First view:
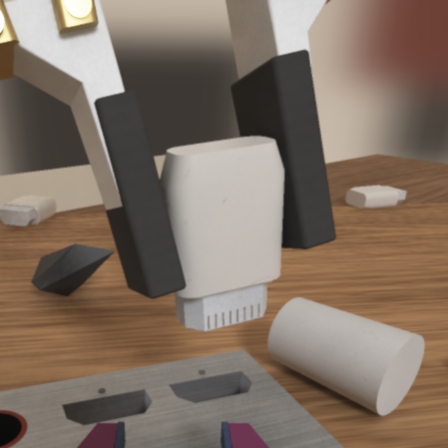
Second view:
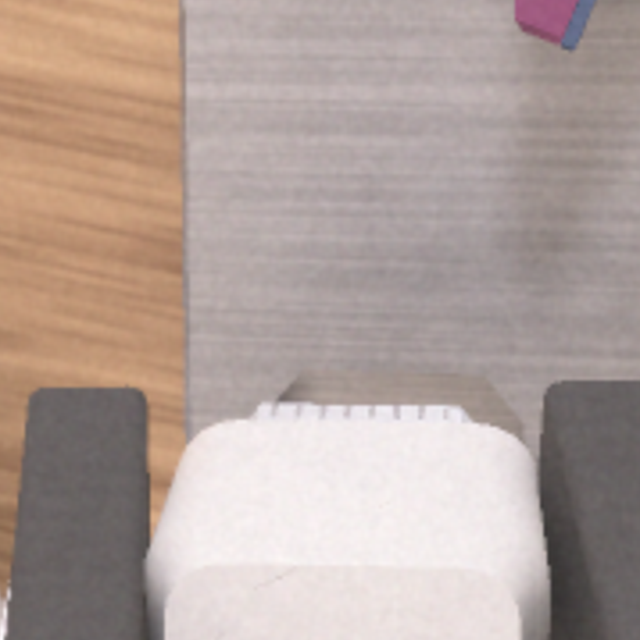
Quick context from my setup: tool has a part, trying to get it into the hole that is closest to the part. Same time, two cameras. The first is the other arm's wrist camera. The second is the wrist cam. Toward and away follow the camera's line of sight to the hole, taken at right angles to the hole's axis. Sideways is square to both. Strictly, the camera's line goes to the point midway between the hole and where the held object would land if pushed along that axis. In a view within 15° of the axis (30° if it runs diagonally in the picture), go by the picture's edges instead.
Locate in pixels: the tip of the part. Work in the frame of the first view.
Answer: (225, 316)
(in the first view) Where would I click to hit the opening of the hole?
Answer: (213, 387)
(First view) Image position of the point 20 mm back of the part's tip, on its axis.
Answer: (223, 236)
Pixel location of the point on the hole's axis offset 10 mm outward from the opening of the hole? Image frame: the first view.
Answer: (215, 355)
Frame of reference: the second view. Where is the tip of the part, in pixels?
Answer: (360, 465)
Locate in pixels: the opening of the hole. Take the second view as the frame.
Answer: (393, 431)
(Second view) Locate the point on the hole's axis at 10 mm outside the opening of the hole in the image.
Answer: (379, 463)
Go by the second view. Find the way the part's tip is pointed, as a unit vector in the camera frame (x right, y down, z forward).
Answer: [0.08, -0.29, 0.95]
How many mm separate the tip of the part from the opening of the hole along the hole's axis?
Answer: 22.9 mm
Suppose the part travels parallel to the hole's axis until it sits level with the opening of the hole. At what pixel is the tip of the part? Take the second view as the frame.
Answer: (393, 391)
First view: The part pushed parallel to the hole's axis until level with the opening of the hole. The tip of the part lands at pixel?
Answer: (219, 394)
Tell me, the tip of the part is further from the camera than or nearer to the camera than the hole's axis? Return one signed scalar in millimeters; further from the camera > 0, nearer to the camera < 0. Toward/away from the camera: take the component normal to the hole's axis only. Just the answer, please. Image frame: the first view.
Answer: -3.2
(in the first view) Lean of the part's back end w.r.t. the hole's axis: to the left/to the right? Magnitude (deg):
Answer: 4.9° left
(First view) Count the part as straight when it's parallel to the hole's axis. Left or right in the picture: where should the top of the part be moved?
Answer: Right
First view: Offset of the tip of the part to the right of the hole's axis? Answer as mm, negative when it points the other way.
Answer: 1.6
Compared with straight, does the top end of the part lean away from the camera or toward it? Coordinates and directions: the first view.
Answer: toward
